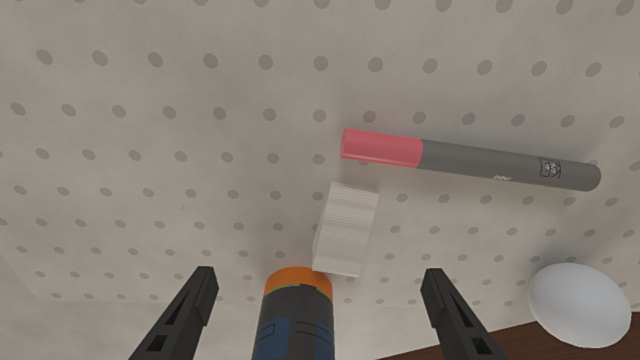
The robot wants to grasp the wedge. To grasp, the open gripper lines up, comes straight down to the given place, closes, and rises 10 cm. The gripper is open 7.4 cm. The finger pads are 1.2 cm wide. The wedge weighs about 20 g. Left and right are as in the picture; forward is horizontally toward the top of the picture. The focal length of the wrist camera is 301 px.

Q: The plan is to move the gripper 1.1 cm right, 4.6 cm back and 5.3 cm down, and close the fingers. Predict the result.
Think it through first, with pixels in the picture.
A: Open fingertips: (276, 254) and (401, 255)
Their height above the table: 2.7 cm
Way in: clear.
Between the pads: nothing. They close 0.7 cm short of it.
Answer: The fingers miss it, and close on air.
